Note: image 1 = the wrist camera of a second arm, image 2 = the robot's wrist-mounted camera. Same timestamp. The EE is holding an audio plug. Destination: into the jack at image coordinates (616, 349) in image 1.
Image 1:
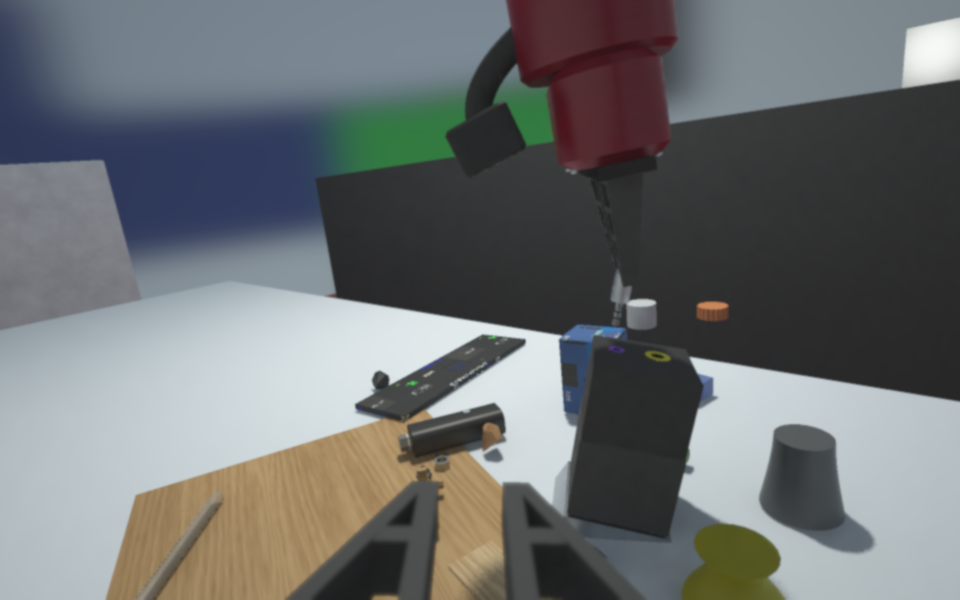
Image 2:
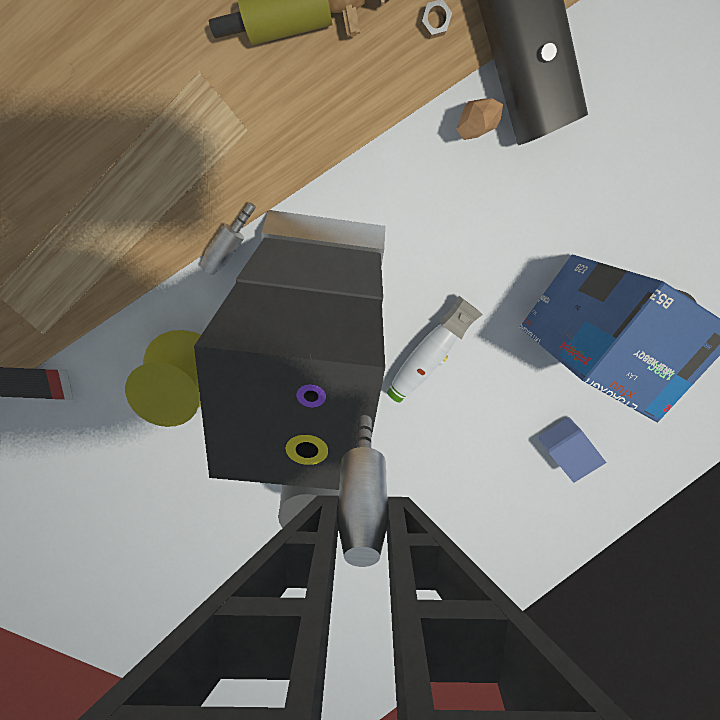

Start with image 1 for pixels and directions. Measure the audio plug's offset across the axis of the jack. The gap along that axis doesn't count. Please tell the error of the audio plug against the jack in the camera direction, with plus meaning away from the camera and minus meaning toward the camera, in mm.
+13.9 mm
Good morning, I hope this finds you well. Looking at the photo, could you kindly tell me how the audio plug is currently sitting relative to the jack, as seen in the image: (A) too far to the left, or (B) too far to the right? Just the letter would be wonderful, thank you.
A
